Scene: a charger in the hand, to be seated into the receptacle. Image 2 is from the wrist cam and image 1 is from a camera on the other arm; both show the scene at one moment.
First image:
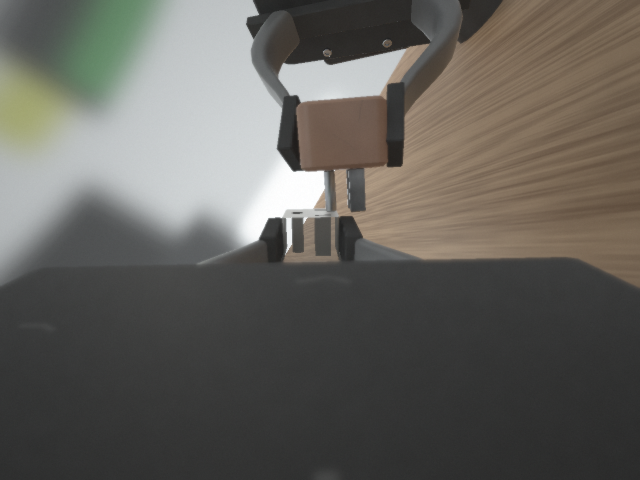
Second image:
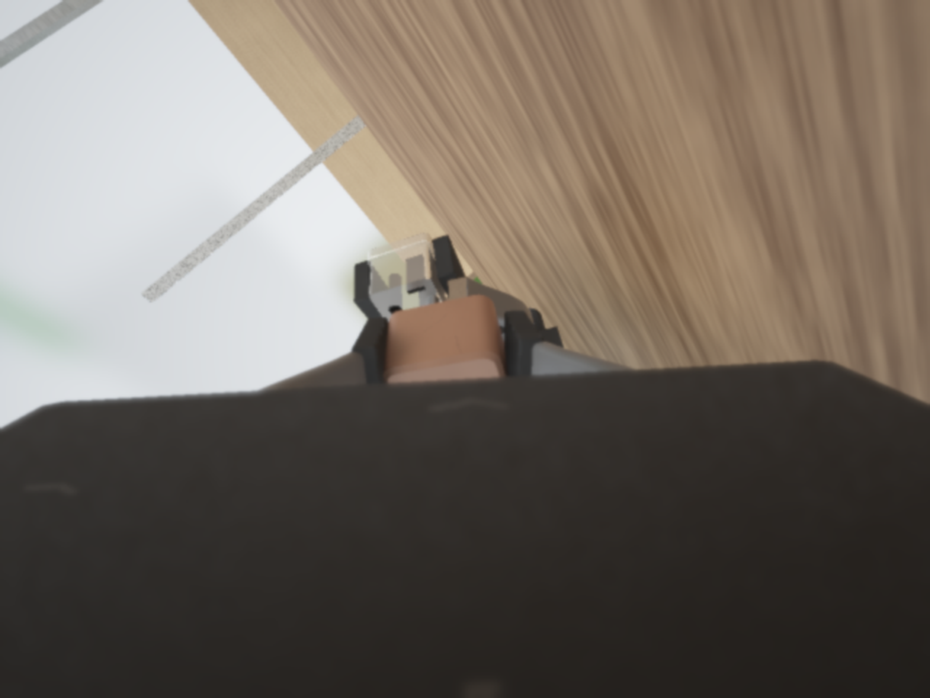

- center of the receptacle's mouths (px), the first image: (310, 212)
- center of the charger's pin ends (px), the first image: (344, 210)
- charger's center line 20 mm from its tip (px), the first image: (342, 163)
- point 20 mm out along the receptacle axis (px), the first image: (309, 165)
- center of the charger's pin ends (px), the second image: (448, 295)
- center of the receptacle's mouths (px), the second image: (409, 305)
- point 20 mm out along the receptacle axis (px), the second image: (411, 347)
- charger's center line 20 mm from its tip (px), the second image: (449, 336)
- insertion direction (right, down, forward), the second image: [-0.10, -0.77, 0.63]
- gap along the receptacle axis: 0.6 mm
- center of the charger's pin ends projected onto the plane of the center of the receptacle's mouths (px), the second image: (448, 294)
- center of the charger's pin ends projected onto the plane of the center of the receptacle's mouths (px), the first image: (344, 212)
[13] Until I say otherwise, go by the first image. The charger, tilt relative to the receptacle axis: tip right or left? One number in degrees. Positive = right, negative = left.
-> 3.4
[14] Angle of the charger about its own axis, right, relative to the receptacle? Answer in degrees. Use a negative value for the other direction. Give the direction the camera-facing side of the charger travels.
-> -2.9
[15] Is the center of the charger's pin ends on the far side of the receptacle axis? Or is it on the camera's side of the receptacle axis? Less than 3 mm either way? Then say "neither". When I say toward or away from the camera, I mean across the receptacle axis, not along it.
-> neither
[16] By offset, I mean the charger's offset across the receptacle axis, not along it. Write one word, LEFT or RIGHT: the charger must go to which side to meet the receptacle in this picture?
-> LEFT
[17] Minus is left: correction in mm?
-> -15.0 mm
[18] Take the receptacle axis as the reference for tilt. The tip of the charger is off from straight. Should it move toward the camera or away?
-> away
